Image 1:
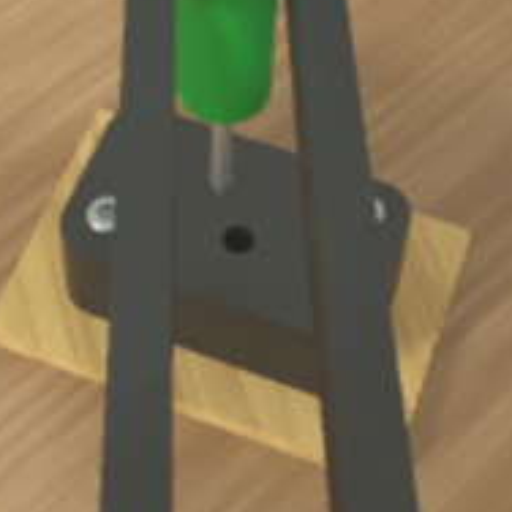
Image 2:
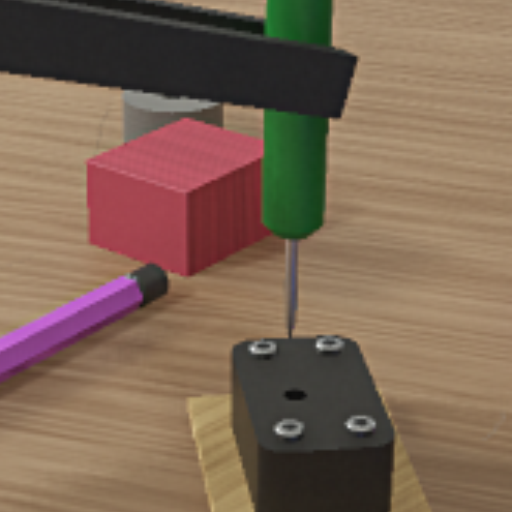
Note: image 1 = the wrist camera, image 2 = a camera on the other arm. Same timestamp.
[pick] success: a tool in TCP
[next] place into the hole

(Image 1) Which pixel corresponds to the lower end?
[219, 194]
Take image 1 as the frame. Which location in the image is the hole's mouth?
[238, 239]
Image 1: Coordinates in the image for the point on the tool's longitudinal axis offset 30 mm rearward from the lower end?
[225, 32]
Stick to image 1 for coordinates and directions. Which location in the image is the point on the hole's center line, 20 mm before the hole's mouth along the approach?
[243, 144]
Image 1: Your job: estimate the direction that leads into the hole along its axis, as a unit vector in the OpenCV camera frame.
[0.00, 0.65, 0.76]
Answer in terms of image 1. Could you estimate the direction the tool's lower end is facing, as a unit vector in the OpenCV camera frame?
[0.00, 0.66, 0.75]
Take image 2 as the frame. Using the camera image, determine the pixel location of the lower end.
[289, 337]
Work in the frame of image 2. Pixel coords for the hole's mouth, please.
[295, 395]
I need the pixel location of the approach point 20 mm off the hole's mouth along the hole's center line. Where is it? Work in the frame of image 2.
[298, 287]
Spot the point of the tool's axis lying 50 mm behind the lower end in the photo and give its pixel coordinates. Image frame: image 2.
[298, 45]
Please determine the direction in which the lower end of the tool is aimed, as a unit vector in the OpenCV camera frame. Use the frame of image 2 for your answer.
[-0.02, 0.87, 0.50]
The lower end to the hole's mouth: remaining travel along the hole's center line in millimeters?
10 mm
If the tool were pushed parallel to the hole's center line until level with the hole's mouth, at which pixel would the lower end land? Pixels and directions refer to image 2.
[288, 389]
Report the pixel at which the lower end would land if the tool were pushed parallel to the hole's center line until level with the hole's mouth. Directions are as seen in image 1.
[218, 239]
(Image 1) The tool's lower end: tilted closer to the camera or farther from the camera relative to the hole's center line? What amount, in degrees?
0°
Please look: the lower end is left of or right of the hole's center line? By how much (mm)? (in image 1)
Left, 2 mm
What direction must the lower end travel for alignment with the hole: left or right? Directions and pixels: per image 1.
Right
